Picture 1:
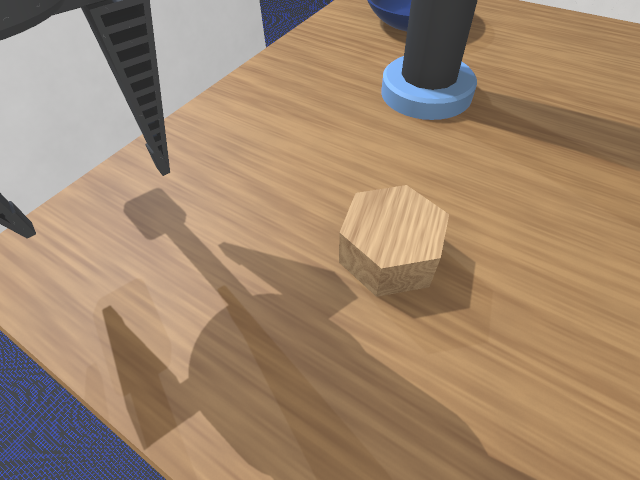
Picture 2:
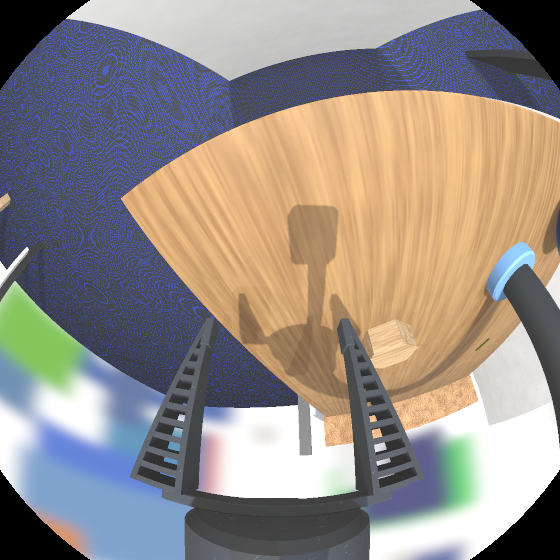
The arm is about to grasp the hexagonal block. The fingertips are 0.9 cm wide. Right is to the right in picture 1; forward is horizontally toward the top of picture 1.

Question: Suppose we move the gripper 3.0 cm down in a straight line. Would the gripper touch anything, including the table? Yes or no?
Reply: No
